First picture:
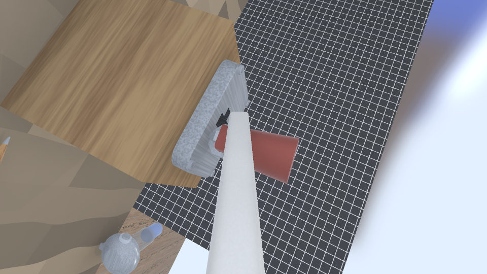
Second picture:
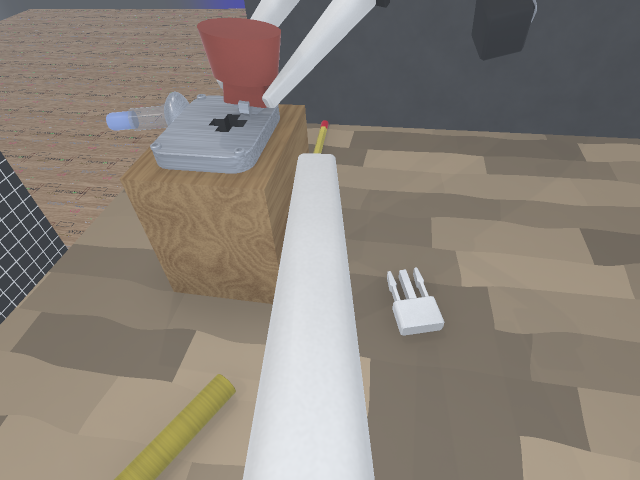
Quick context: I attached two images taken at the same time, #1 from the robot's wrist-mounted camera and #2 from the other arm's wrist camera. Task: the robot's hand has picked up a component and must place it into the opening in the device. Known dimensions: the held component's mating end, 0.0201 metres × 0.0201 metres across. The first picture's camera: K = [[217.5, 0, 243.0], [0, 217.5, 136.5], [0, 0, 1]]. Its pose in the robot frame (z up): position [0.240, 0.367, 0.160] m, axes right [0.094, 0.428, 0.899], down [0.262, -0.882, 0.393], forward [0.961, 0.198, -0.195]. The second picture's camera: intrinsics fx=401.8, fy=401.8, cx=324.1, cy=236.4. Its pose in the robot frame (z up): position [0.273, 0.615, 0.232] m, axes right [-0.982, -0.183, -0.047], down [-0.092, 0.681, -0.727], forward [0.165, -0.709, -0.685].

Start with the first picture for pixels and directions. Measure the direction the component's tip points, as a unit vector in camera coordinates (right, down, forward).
[-0.93, -0.26, 0.26]
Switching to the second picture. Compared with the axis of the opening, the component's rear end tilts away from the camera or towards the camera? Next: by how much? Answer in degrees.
Towards, 8°
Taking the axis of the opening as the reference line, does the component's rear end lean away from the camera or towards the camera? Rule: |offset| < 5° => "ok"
Towards
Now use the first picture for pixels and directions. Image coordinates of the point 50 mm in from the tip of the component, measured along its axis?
[288, 160]
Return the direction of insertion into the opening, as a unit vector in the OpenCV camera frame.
[-0.90, -0.39, 0.20]
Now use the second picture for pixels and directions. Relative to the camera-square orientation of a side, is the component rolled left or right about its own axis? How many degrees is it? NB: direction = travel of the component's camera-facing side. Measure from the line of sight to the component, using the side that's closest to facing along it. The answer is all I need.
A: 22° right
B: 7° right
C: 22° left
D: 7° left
C
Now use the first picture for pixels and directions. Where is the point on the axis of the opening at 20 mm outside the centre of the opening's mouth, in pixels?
[248, 135]
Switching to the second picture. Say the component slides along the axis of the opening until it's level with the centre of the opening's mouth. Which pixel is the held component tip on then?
[250, 113]
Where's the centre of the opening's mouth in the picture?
[228, 122]
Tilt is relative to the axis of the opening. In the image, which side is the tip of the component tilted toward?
Left
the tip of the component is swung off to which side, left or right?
left
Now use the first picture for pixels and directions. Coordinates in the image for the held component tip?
[211, 137]
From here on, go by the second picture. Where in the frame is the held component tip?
[250, 112]
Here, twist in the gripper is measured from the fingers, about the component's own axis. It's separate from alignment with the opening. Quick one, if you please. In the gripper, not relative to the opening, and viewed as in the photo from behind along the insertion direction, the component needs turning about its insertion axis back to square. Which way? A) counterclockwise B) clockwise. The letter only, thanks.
B
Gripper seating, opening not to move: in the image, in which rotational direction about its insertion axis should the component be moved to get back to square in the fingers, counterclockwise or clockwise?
Clockwise
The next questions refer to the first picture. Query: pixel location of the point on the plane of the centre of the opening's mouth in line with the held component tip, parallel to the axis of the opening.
[209, 137]
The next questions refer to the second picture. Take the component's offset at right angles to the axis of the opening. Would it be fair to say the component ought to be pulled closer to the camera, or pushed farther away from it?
pulled
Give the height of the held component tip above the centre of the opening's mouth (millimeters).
1 mm
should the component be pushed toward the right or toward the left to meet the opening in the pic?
toward the left
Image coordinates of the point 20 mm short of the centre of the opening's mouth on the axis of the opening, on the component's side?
[220, 91]
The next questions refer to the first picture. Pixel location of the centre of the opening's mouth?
[222, 124]
